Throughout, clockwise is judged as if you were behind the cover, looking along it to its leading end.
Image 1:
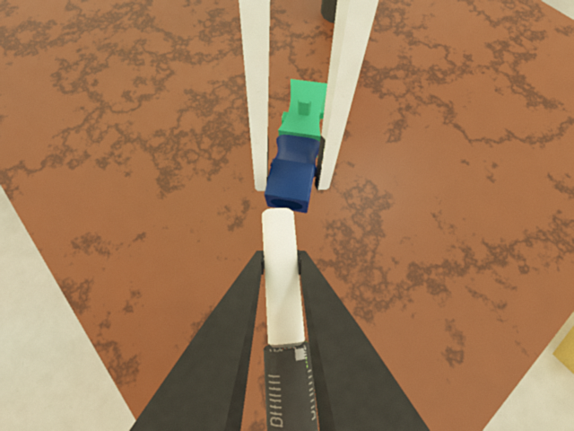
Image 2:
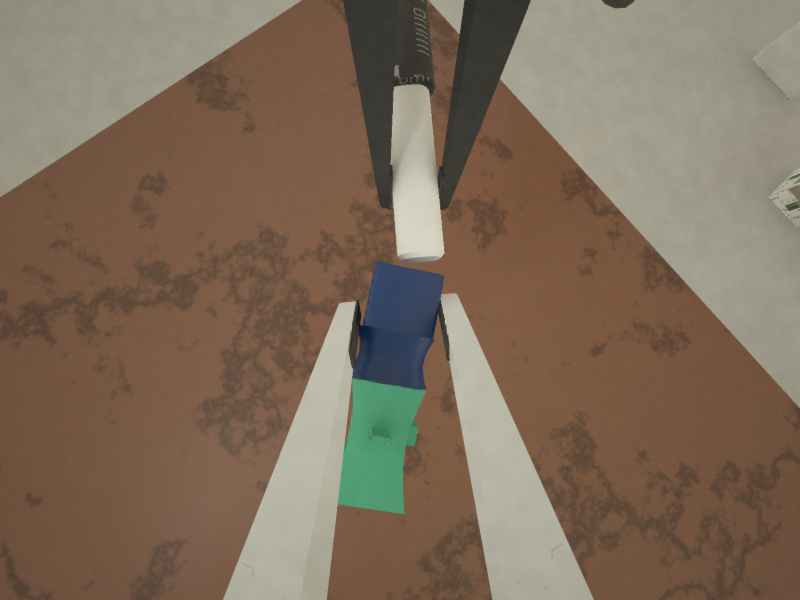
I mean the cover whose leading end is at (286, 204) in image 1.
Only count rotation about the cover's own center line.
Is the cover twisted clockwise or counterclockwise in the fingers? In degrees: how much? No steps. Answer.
9.5° clockwise
